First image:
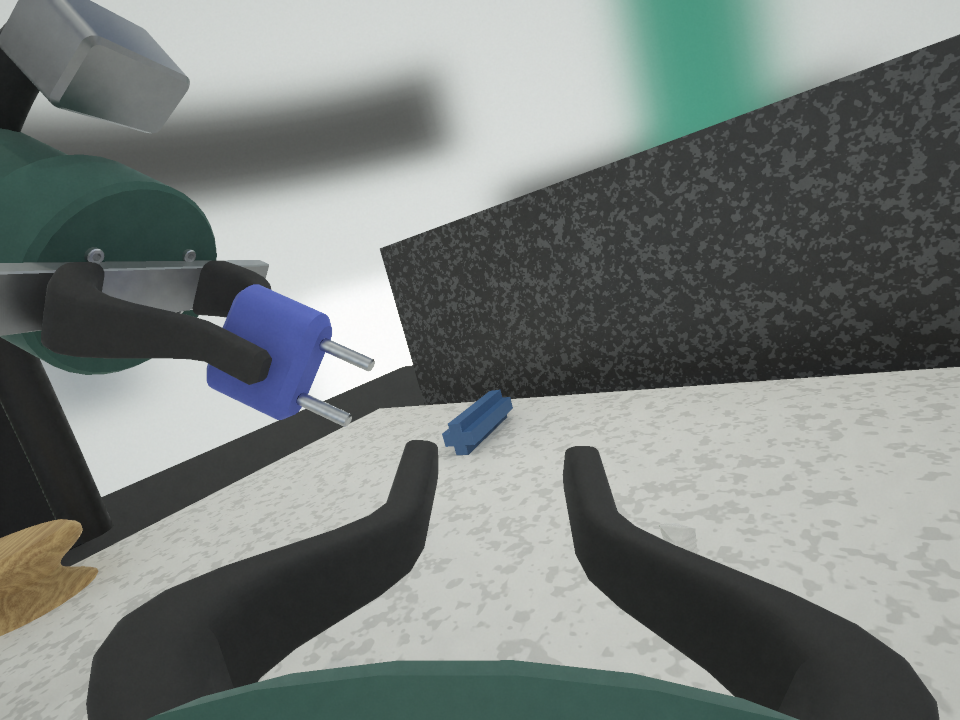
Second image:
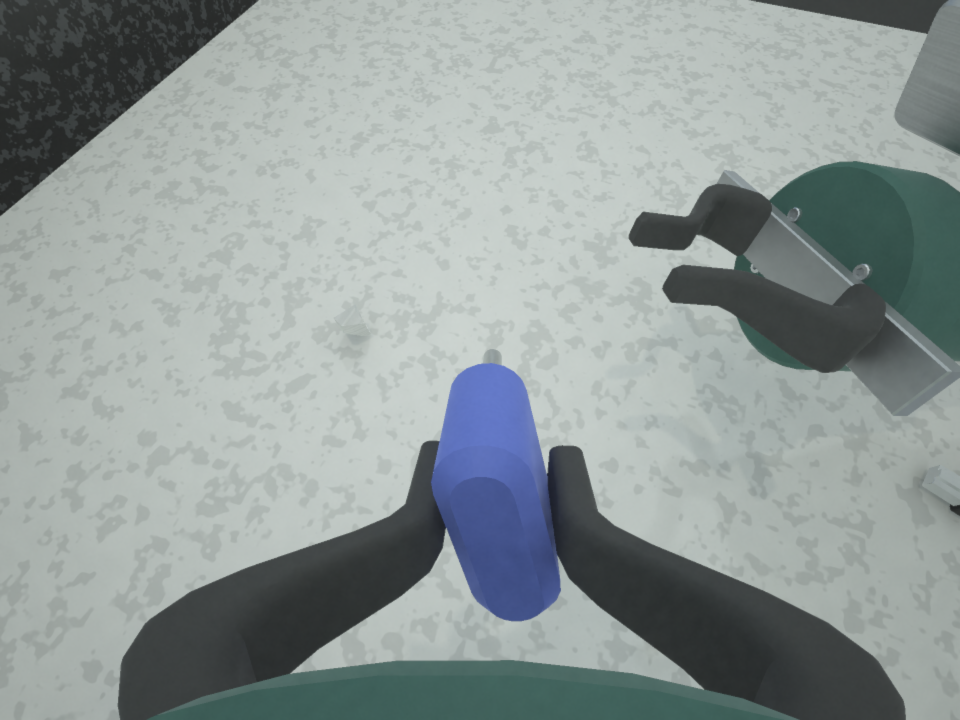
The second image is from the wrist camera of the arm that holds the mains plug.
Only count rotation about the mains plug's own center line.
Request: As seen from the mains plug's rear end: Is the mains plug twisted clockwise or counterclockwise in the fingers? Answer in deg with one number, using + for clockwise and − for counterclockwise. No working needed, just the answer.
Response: -15
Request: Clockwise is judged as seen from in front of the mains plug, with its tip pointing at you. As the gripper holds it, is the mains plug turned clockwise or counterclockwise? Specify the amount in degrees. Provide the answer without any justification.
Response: 15° clockwise
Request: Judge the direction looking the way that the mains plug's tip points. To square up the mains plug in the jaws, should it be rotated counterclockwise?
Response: No
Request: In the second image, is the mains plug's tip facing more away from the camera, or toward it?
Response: Away
